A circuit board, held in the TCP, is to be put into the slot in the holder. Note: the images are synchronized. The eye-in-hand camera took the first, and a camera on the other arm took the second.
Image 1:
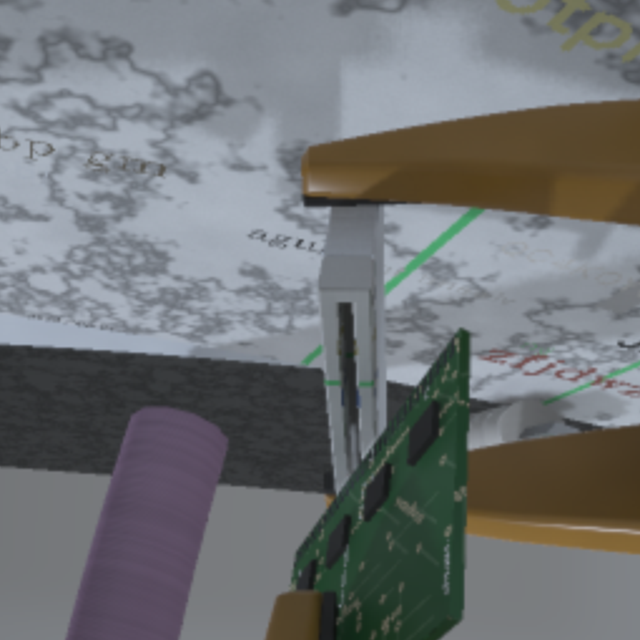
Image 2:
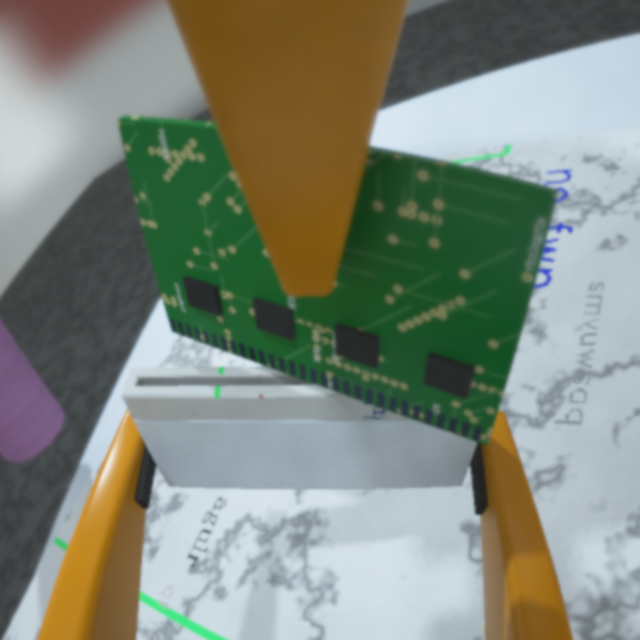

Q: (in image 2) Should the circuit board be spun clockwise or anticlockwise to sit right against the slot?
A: anticlockwise

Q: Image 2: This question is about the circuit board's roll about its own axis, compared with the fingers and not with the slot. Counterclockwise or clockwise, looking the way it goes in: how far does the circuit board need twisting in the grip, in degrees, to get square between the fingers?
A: counterclockwise, 26 degrees

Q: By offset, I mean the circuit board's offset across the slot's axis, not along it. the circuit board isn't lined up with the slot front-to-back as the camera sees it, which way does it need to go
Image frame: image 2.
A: back, away from the camera

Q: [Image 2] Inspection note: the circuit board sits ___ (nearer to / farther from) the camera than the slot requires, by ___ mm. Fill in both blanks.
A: Nearer to, 3 mm

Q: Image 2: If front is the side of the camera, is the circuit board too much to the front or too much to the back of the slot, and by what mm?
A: Too much to the front, 3 mm.

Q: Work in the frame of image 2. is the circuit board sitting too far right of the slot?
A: yes

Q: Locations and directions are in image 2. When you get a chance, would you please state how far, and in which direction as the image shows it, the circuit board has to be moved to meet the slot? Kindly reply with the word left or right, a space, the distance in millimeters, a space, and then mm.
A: left 2 mm

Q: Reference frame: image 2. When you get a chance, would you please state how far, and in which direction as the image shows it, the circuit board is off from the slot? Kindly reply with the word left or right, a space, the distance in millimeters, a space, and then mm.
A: right 2 mm

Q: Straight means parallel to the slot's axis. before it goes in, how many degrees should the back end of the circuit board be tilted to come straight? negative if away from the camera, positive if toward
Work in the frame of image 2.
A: +2°
